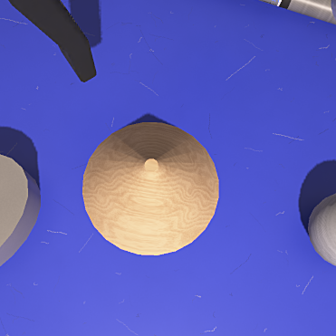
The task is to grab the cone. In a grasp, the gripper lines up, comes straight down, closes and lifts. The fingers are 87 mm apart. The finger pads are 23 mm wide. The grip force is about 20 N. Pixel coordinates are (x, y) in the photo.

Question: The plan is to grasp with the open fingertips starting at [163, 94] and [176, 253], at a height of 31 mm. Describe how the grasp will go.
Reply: It slips out of the fingers as they lift.
